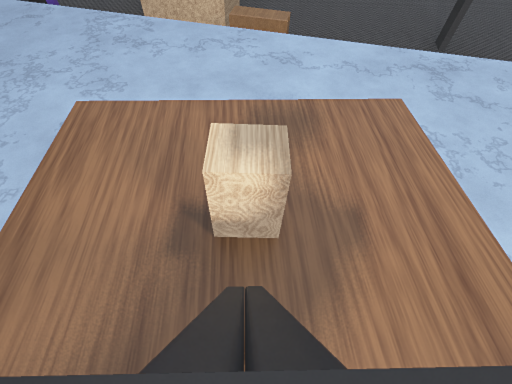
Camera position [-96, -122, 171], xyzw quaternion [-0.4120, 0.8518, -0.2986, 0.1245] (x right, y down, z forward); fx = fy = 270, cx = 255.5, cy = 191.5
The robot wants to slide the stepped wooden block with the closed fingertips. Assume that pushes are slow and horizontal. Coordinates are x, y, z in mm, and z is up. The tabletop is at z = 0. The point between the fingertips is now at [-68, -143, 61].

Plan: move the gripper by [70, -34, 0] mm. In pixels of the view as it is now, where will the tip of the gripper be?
[217, 155]

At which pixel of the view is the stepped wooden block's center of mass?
[247, 181]

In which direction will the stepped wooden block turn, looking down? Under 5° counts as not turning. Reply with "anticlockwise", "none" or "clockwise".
clockwise

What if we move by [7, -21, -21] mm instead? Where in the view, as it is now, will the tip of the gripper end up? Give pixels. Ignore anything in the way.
[269, 265]

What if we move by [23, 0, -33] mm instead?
[219, 277]
